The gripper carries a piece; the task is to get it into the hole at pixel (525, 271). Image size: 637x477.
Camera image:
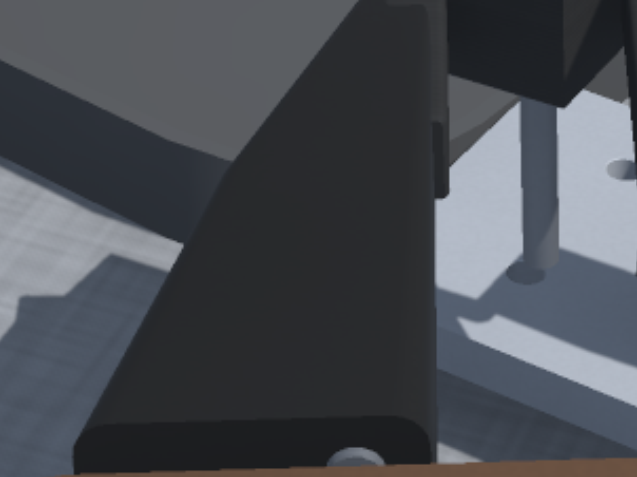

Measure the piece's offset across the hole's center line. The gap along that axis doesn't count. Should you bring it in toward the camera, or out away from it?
Out away from it
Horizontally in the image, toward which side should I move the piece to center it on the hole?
The left.
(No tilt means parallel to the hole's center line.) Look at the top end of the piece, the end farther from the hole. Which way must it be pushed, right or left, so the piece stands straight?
Right
